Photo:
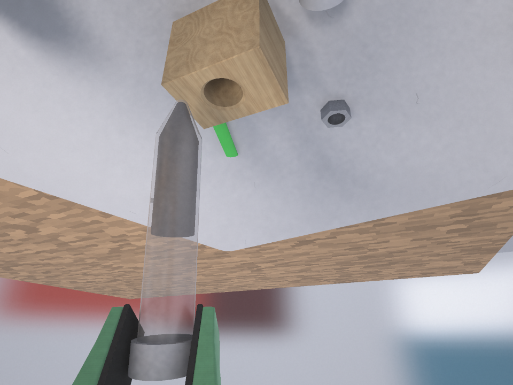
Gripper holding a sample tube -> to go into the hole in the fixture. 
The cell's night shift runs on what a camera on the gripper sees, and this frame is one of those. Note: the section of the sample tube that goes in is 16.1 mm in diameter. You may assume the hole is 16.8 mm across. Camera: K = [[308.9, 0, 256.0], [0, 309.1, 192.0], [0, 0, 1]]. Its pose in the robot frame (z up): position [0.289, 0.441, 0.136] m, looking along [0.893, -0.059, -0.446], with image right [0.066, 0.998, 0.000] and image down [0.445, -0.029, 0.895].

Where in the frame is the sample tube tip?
[181, 102]

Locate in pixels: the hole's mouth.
[223, 95]

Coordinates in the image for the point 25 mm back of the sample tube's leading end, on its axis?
[177, 166]

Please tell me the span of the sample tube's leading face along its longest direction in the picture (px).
11

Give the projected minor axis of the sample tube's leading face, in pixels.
6

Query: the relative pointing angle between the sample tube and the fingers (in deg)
32

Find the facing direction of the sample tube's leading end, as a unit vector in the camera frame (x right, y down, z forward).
[-0.01, -0.96, 0.29]

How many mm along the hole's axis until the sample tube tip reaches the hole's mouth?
15.8 mm

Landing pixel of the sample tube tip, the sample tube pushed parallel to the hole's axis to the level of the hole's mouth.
[186, 71]

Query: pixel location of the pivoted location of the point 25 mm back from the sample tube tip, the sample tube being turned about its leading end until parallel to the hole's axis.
[173, 160]

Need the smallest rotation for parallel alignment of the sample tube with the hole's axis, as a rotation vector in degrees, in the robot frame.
[0, -10, 0]

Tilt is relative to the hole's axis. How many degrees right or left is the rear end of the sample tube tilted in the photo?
3° right.

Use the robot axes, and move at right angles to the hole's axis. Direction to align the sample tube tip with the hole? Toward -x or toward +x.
+x

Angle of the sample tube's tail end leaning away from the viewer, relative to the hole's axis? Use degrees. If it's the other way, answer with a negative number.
10

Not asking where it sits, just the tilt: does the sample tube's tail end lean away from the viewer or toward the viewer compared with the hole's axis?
Away

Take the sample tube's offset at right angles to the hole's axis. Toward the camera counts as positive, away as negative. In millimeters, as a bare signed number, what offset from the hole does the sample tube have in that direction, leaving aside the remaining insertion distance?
9.5

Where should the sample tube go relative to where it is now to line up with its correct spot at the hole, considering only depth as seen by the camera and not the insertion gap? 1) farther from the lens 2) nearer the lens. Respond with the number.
1

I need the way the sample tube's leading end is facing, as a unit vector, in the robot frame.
[-0.17, 0.00, -0.99]

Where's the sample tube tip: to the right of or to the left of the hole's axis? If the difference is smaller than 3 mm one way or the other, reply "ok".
Left

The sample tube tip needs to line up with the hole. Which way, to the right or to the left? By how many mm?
15.7 mm right

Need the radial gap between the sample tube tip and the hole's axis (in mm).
18.4
